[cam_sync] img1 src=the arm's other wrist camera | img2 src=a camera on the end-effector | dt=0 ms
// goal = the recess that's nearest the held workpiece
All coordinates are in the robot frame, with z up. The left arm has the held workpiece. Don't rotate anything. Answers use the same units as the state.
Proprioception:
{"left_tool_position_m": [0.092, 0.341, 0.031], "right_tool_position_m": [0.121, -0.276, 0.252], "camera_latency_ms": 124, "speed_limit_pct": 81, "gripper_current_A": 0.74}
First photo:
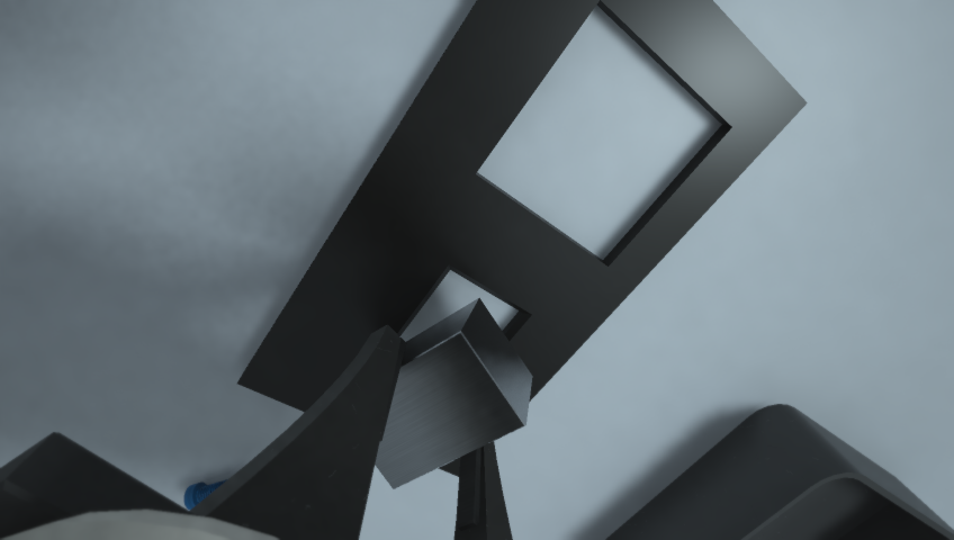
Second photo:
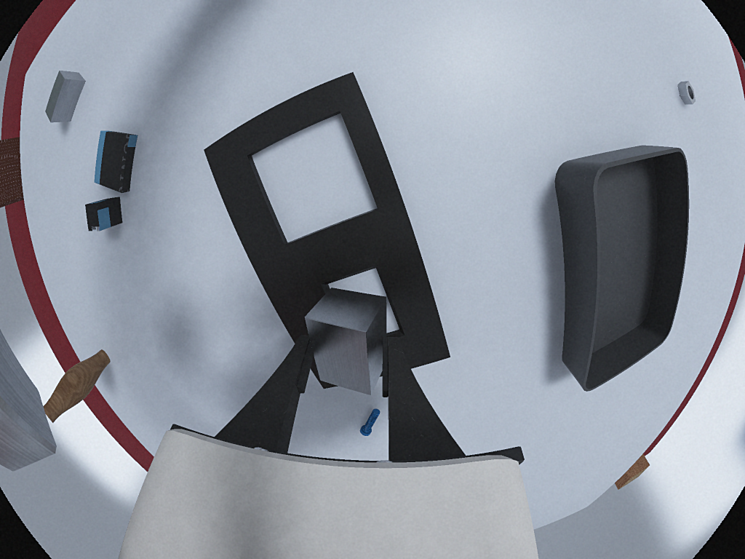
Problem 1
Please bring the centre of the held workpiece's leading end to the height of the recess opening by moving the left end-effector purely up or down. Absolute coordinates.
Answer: [0.092, 0.341, 0.017]
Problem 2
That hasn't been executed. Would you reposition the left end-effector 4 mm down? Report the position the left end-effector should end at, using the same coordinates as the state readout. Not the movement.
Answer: [0.092, 0.341, 0.027]
